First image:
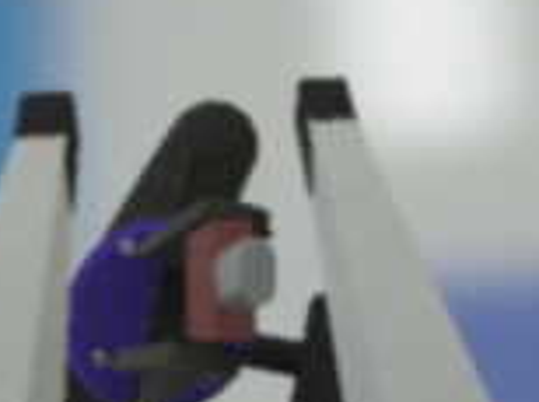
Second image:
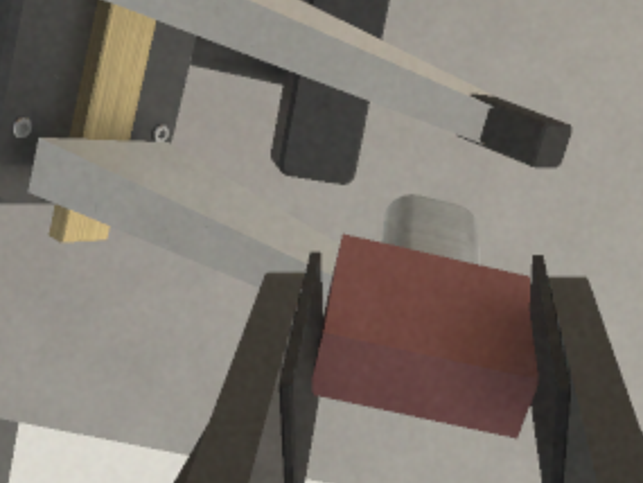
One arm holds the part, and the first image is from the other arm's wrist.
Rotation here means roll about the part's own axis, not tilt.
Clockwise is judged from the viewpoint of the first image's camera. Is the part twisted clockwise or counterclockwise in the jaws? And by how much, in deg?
Counterclockwise, 13°
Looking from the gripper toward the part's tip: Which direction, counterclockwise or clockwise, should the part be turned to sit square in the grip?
Counterclockwise
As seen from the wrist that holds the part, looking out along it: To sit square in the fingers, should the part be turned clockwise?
No
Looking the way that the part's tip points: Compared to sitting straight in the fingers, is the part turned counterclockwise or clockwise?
Clockwise
